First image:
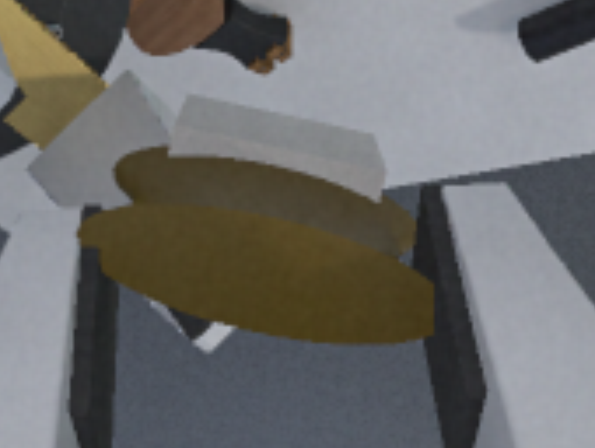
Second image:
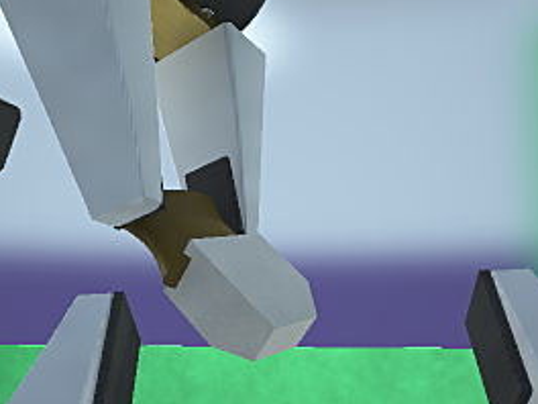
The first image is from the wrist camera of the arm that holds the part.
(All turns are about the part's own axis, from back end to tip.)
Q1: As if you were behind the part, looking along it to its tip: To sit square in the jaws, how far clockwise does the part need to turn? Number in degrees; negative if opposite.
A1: -16

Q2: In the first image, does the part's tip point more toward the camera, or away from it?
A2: Away

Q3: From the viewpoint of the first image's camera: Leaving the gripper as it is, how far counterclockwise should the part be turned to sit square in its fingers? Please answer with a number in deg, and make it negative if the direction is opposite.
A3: +16
